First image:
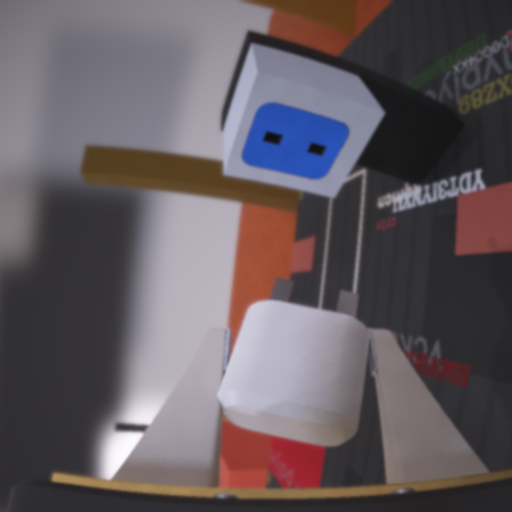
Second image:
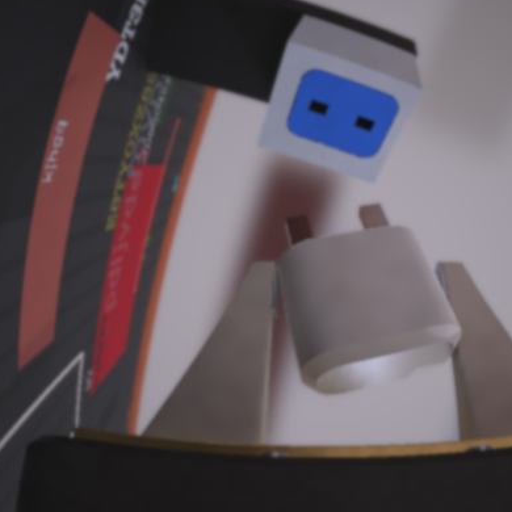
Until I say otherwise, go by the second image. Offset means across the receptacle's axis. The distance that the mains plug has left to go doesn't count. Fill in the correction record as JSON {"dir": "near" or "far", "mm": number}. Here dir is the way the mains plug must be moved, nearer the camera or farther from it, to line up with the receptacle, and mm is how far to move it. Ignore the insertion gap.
{"dir": "far", "mm": 8.5}
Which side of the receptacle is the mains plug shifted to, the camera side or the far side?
The camera side, 8.5 mm.
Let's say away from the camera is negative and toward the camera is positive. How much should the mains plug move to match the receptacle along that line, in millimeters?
-8.5 mm
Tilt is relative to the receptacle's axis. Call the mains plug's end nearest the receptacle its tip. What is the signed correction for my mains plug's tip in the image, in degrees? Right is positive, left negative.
19.7°
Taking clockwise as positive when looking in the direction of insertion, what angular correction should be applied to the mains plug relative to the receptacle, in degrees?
18.2°
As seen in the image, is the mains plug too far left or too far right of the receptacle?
Too far right
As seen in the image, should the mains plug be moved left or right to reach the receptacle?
Left
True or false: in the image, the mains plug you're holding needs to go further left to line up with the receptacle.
True
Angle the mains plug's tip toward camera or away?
away
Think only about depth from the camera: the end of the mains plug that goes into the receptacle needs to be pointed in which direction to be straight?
Away from the camera
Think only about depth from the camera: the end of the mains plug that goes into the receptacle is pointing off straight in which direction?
Toward the camera
